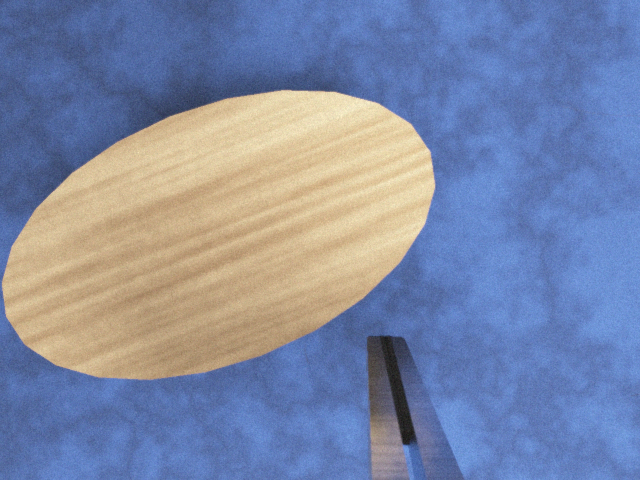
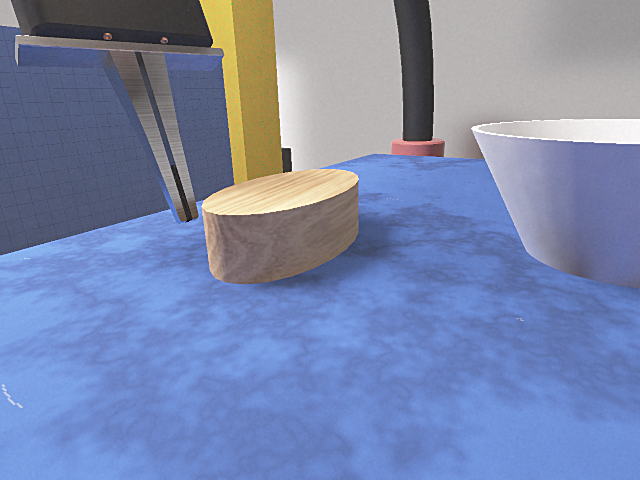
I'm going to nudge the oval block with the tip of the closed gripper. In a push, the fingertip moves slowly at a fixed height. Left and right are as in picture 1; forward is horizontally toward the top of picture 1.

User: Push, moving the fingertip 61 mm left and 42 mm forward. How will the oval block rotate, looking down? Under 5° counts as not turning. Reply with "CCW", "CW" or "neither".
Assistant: neither

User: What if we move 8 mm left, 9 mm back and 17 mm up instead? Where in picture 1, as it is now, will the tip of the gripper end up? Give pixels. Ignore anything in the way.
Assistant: (367, 385)

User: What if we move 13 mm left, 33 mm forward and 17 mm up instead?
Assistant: (350, 251)
